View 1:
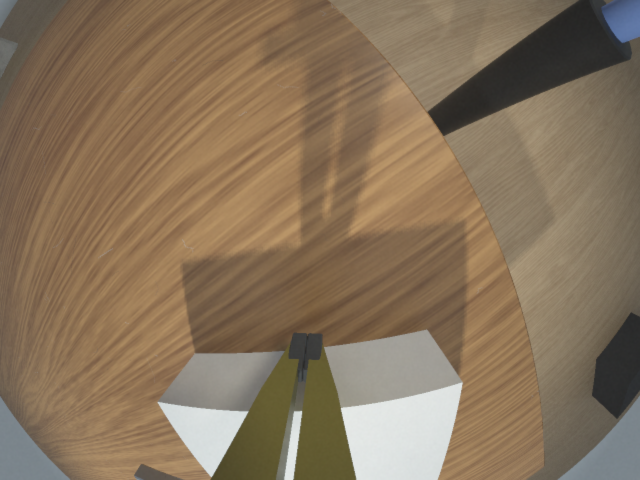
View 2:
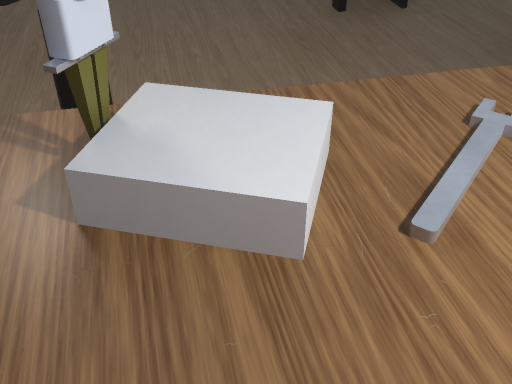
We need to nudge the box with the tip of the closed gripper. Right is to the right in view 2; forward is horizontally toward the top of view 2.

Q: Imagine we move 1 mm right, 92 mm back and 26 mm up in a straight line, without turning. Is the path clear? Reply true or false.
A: false
